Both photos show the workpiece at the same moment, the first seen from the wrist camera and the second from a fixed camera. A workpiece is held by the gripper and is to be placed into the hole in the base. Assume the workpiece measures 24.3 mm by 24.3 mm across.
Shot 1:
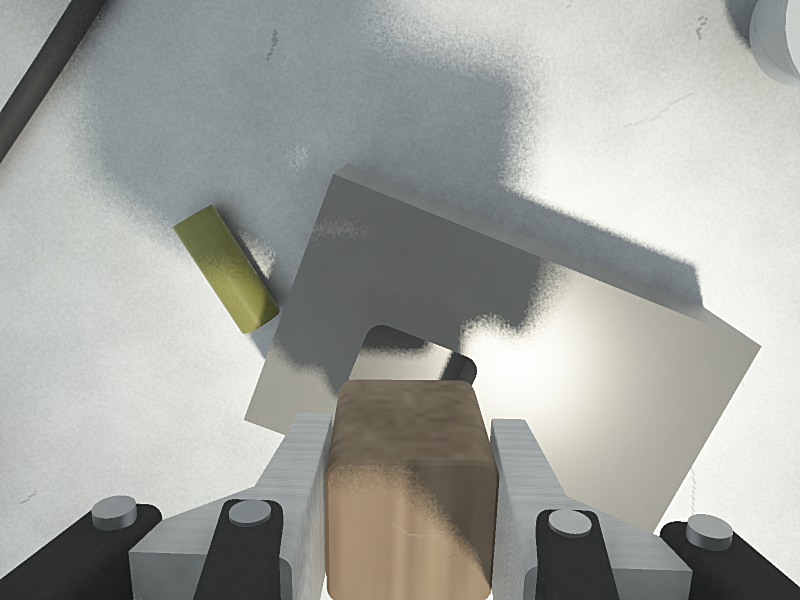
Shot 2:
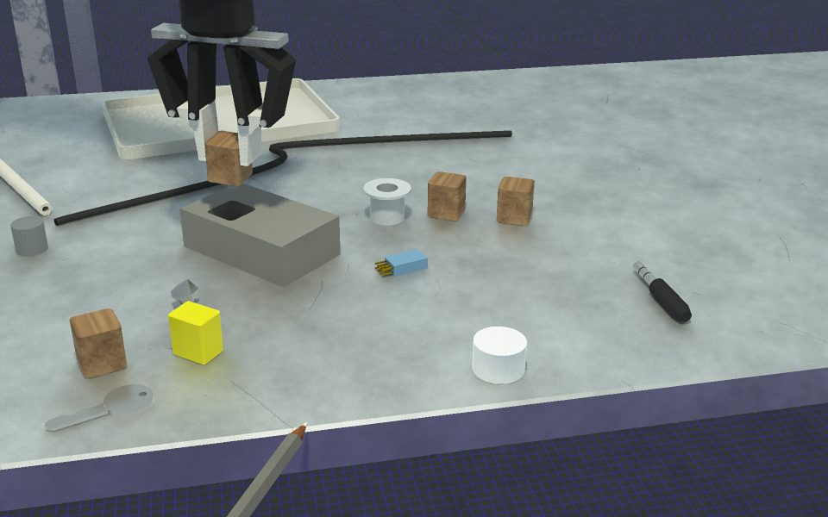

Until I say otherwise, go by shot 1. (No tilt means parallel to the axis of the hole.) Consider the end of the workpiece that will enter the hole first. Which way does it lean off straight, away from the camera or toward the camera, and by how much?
Toward the camera, 2°
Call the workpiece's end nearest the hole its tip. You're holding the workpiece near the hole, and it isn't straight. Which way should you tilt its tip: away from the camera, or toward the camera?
away
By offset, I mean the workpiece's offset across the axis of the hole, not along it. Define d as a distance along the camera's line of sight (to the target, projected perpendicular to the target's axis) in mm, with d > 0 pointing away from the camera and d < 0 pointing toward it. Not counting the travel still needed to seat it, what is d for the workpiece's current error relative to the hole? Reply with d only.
-1.2
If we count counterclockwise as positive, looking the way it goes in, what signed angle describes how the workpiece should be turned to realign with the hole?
-21°
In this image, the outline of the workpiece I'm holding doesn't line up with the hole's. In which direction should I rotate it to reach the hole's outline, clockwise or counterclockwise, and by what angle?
Clockwise, 21°.
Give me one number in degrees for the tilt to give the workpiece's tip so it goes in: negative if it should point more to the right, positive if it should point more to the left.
-3°
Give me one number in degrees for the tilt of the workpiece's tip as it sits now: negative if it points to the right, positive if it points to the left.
+3°
